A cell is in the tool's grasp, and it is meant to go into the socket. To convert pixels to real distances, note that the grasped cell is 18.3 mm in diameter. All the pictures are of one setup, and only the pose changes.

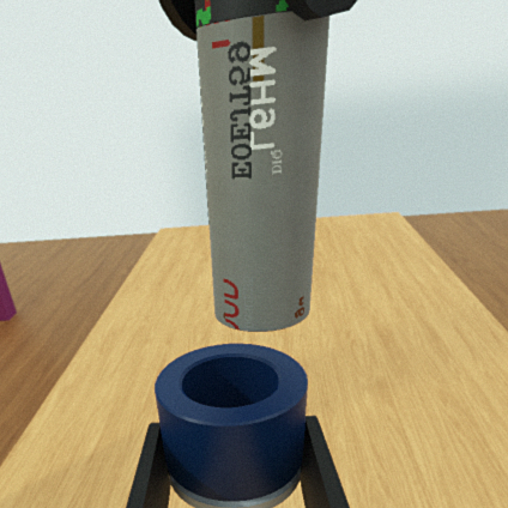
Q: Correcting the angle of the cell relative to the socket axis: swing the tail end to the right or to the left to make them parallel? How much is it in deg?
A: 0 deg
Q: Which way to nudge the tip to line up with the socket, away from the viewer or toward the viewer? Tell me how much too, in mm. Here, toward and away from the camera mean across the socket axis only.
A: Toward, 6.5 mm
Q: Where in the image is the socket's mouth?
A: (229, 378)

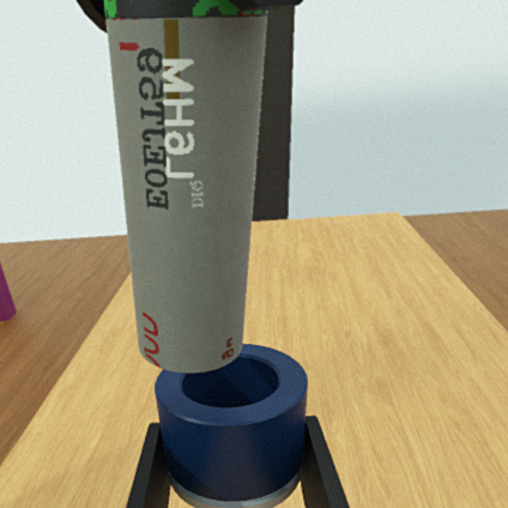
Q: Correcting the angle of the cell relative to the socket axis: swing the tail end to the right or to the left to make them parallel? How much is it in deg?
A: Left, 5 deg
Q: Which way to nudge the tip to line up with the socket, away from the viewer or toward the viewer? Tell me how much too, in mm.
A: Away, 6.2 mm
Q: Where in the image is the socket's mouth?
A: (229, 378)

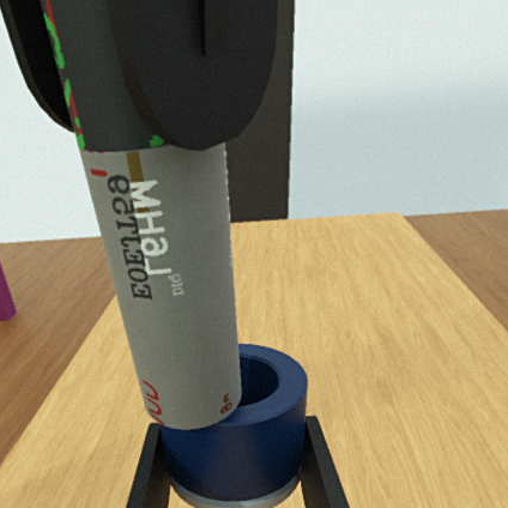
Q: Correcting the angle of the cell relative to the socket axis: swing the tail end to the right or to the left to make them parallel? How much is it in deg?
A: Right, 2 deg
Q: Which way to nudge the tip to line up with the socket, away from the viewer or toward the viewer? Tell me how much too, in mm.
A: Away, 7.3 mm
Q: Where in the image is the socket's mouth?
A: (229, 378)

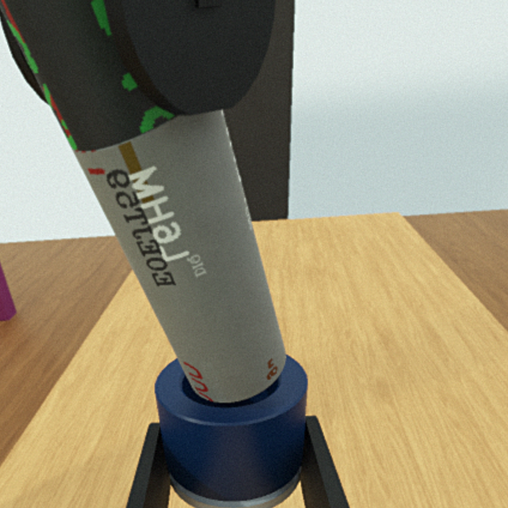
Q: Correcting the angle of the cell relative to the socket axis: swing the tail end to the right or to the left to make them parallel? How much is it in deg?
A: Right, 14 deg
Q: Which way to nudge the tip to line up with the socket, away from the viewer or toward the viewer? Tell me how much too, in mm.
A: Away, 4.9 mm
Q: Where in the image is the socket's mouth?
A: (229, 378)

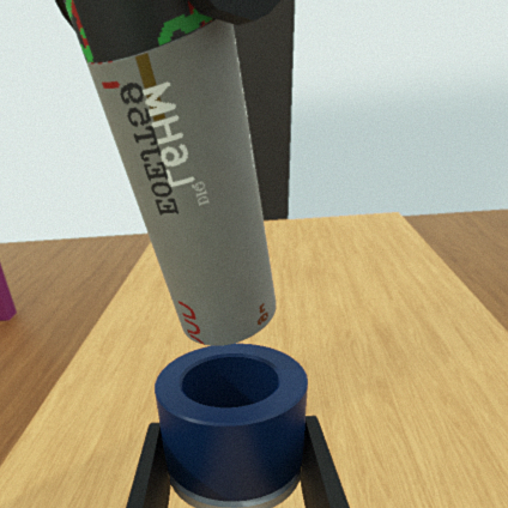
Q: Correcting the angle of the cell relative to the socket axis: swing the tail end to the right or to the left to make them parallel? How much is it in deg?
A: Right, 10 deg
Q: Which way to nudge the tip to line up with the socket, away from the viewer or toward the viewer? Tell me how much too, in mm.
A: Toward, 3.2 mm
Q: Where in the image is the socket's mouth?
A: (229, 378)

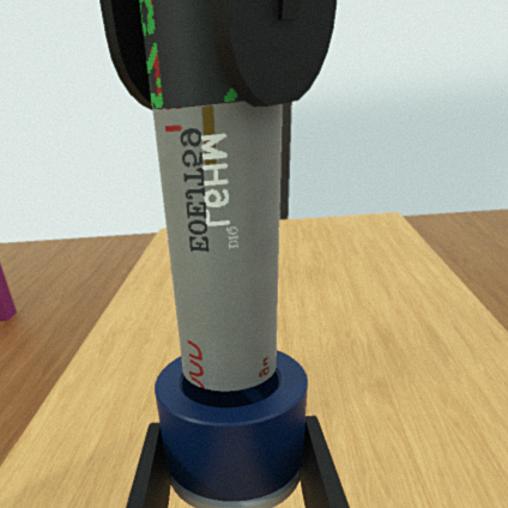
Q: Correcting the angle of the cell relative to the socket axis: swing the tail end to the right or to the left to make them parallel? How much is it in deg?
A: 0 deg
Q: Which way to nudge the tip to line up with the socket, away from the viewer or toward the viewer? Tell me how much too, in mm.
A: 0.0 mm
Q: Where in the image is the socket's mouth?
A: (229, 378)

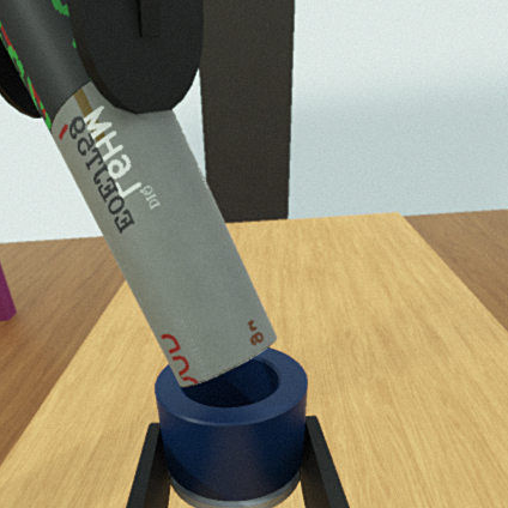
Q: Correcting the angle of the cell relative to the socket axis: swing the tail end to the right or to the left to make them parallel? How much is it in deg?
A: Right, 23 deg
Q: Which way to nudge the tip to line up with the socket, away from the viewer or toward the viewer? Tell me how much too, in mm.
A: Away, 10.2 mm
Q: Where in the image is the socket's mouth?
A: (229, 378)

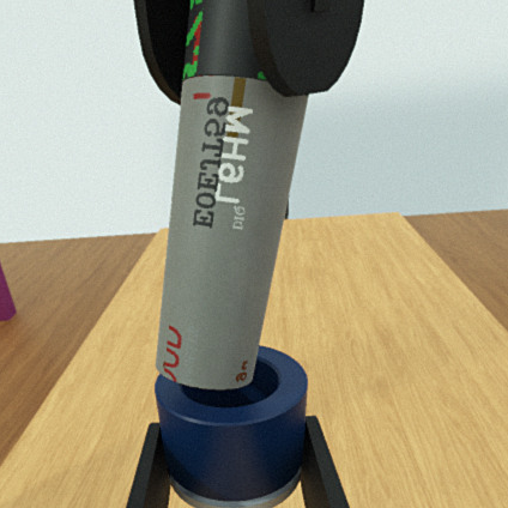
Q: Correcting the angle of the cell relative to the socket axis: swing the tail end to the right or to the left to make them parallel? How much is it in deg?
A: Left, 12 deg
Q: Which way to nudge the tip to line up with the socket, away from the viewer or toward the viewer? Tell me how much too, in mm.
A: Away, 4.7 mm
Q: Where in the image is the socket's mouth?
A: (229, 378)
